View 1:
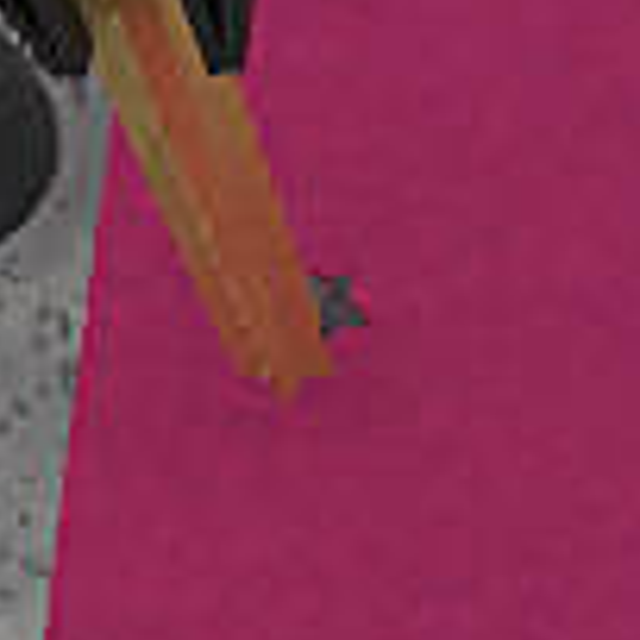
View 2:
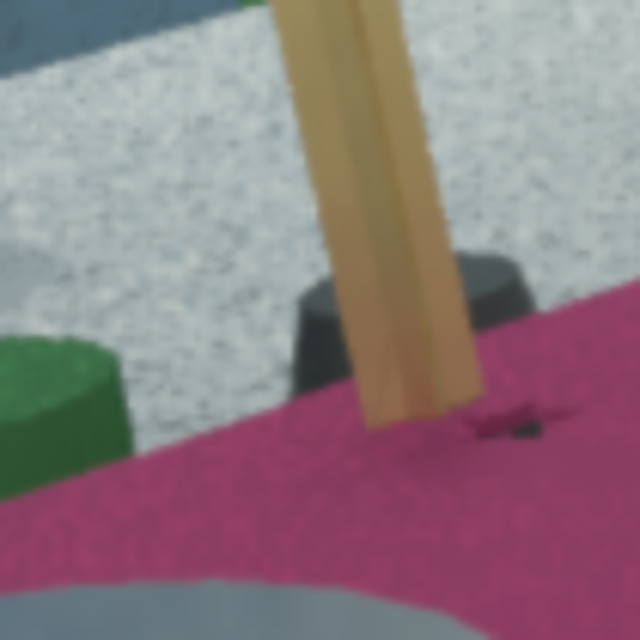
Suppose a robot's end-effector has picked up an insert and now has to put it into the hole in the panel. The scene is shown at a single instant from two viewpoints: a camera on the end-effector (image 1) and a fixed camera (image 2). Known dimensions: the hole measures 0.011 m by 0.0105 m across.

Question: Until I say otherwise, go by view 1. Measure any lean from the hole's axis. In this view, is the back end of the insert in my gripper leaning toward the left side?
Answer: Yes
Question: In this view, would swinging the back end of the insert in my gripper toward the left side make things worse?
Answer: Yes
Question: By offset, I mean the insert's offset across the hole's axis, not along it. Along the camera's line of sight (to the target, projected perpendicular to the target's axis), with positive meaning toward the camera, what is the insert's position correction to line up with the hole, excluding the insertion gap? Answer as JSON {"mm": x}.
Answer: {"mm": -6.4}
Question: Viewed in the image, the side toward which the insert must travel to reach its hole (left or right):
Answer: Right
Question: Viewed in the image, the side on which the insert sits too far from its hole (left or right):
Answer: Left
